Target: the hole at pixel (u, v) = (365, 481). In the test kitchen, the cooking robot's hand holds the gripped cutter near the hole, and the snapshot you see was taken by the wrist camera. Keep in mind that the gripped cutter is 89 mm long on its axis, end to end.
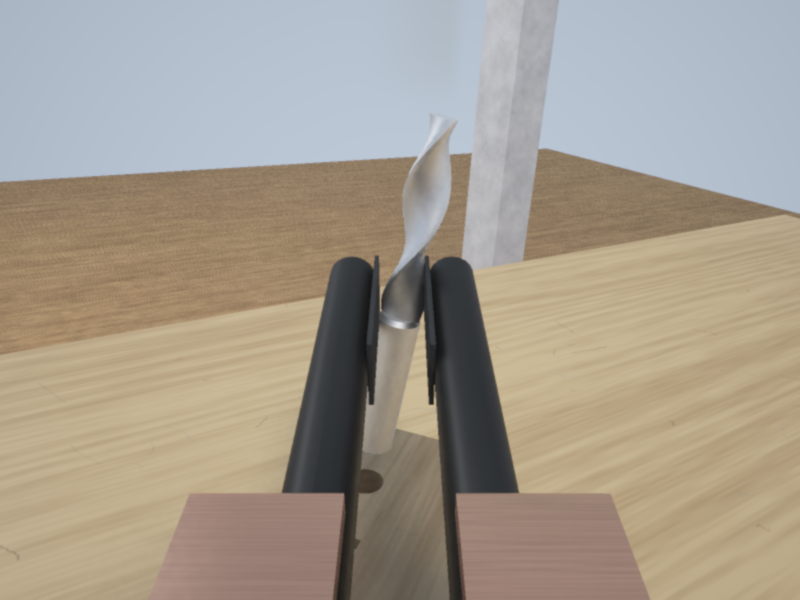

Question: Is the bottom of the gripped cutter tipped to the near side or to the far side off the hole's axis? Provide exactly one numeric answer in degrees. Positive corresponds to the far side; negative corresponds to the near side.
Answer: -0.3
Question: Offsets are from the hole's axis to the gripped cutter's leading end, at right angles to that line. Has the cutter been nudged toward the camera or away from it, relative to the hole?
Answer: Toward it
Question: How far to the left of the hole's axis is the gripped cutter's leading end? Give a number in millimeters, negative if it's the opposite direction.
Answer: -1.5
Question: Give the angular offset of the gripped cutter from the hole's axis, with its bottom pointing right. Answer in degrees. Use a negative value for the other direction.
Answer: -8.3
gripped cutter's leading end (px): (371, 444)
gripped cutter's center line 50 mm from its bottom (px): (408, 277)
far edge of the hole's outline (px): (365, 469)
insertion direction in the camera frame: [-0.05, 0.91, 0.40]
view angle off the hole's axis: 49.9 degrees
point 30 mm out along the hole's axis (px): (368, 397)
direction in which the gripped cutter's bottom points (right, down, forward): [-0.20, 0.90, 0.39]
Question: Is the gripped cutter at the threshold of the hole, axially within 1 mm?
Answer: no
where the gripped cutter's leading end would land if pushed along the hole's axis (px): (369, 506)
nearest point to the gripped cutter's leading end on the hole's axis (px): (367, 421)
